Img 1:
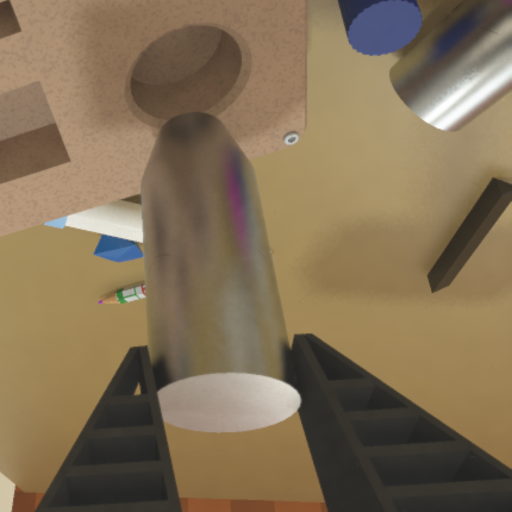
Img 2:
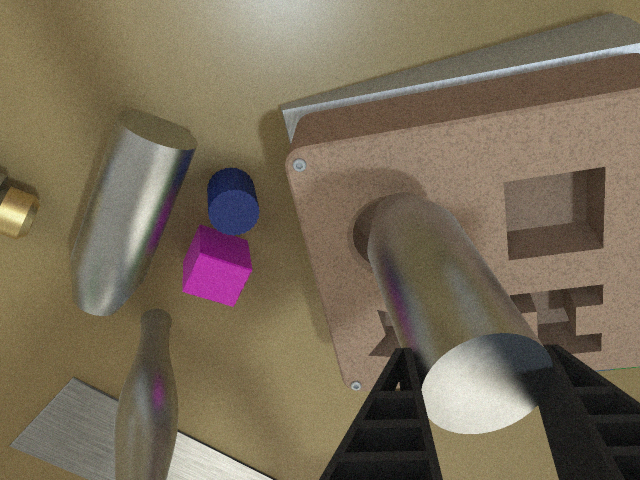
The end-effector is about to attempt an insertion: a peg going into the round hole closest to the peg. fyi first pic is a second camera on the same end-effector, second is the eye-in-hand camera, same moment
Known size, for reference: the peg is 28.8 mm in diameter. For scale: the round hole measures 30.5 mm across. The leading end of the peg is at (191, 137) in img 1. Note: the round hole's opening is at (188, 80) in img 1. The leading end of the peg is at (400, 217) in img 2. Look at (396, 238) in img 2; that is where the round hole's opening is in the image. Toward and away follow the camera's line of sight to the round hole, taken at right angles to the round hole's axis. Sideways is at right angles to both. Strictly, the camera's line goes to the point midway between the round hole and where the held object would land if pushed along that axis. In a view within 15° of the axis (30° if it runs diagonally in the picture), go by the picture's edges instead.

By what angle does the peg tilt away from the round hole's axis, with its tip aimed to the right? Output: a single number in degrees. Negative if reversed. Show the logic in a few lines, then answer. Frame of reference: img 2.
Tip at (400, 217)
50 mm back along its center line: (448, 311)
If it were straight, that would be at (408, 317)
The difference has a component of 40.8 px to the right
At about 4.04 px/mm, that's 40.8 / 4.04 = 10.1 mm
Its tail end leans asin(10.1 / 50) = 12° that way, so its tip points to the left
Answer: -12
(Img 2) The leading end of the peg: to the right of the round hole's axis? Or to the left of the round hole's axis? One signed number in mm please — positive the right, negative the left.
2.0
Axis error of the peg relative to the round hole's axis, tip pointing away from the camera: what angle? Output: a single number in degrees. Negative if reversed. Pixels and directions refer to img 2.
1
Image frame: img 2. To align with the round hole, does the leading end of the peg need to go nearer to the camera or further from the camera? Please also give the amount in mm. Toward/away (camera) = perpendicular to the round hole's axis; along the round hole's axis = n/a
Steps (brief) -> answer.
Img 2: tip at (400, 217), round hole at (396, 238)
Img 1: tip at (191, 137), round hole at (188, 80)
Let g be the gap along the axis, d the offset away from img 2's camera, and s the offset to the right in img 2
s ≈ 2.0 mm
In img 2 it looks -6.5 mm out along the axis: 0.53 g + 0.85 d - 0.01 s = -6.5
In img 1 it looks 14.4 mm out along the axis: 0.66 g - 0.72 d - 0.22 s = 14.4
Solving: g = 8.4 mm, d = -12.9 mm
Answer: further, 12.9 mm
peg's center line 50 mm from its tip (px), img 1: (210, 293)
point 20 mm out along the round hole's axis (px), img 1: (211, 128)
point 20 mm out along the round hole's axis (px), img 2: (398, 271)
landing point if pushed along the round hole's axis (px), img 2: (399, 205)
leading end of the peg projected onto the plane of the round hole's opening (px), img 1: (183, 118)
